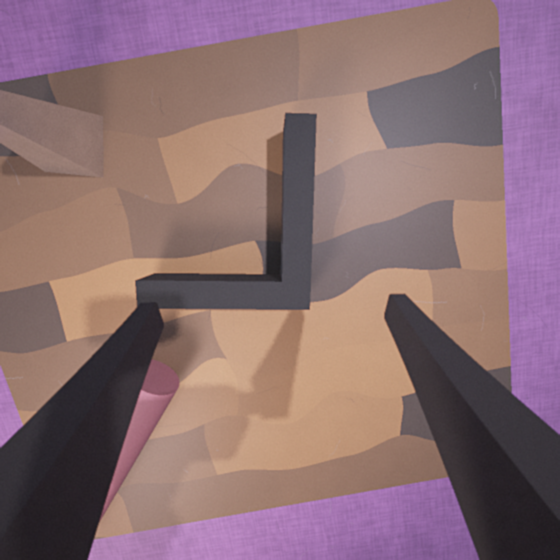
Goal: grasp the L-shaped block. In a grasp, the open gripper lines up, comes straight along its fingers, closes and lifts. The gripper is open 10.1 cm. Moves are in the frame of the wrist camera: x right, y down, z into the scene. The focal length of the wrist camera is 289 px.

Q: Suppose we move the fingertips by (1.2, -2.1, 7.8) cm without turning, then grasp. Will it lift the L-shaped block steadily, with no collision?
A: No

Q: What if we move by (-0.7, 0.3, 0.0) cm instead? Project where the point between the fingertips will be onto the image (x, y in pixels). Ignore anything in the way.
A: (259, 315)

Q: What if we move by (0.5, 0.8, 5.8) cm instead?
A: (283, 312)

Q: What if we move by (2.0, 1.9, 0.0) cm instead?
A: (320, 351)

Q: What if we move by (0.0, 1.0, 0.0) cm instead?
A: (274, 331)

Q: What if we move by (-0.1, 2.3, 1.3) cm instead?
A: (272, 353)

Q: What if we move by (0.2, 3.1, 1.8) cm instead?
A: (279, 366)

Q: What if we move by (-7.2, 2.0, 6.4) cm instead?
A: (168, 329)
